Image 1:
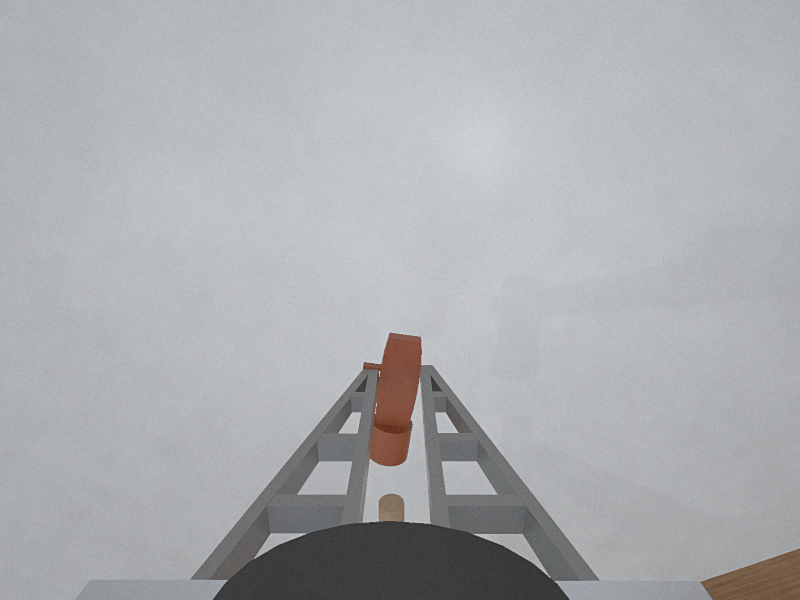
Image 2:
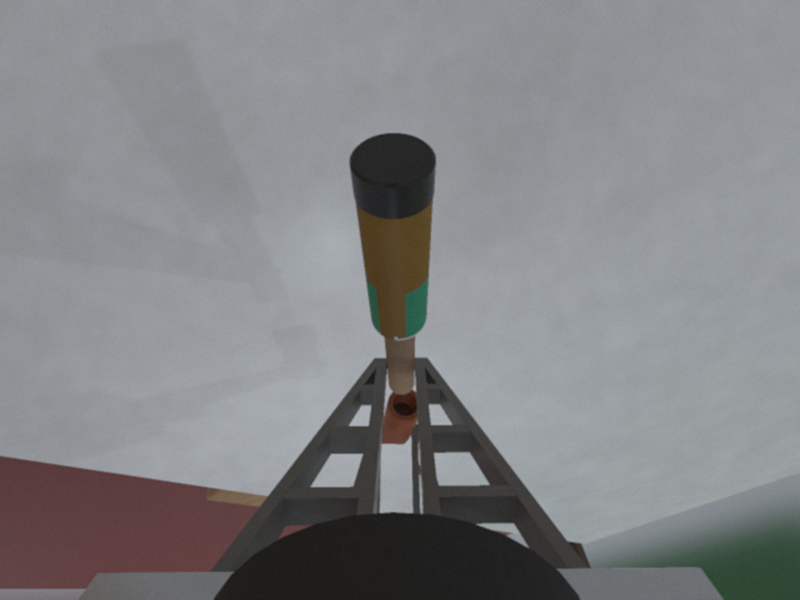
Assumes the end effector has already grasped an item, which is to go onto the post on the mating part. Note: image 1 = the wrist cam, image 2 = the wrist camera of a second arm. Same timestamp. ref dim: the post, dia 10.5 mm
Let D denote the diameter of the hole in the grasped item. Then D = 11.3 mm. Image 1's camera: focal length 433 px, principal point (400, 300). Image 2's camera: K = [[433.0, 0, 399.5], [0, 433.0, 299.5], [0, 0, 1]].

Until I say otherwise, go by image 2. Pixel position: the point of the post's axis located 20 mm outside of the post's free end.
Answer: (402, 401)
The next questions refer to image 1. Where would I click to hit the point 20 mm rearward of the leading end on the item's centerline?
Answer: (394, 408)
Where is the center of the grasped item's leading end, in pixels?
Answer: (387, 453)
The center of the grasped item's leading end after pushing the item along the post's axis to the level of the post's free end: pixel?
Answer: (388, 502)
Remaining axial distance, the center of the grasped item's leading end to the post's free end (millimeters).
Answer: 23 mm
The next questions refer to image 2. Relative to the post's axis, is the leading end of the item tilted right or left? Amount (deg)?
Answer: right, 9 deg
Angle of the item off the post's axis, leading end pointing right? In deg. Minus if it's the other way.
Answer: 9
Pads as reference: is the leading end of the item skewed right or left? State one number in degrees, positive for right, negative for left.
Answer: 9
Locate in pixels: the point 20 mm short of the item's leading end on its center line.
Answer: (399, 419)
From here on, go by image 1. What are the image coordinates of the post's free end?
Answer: (391, 502)
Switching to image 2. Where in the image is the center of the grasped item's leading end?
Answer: (405, 403)
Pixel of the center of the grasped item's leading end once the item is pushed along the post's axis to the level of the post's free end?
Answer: (404, 381)
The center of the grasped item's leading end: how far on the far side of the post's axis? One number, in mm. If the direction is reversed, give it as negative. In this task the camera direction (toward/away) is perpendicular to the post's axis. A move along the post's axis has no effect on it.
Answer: 0
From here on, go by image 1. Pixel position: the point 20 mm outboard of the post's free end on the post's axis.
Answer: (390, 460)
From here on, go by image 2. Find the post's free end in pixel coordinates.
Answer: (401, 382)
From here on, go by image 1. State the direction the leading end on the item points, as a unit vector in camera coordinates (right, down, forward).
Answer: [-0.14, 0.95, 0.28]
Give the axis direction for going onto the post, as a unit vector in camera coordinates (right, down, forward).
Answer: [0.01, 0.96, 0.28]
